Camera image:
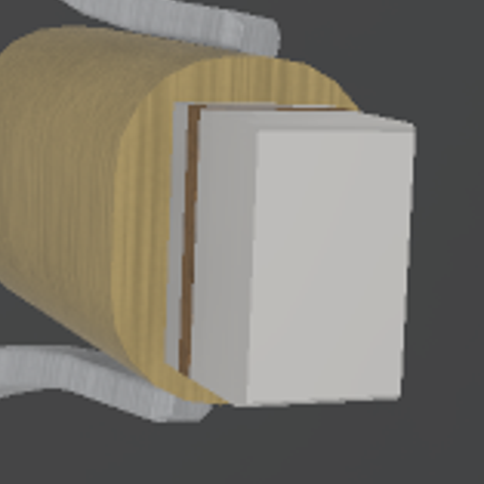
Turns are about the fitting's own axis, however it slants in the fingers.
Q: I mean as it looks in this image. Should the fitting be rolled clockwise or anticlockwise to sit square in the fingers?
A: Clockwise
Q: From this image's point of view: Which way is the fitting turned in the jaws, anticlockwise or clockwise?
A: Anticlockwise
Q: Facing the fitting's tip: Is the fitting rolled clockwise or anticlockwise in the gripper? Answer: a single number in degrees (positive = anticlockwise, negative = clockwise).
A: +9
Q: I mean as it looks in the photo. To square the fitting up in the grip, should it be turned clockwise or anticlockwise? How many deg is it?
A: Clockwise, 9°
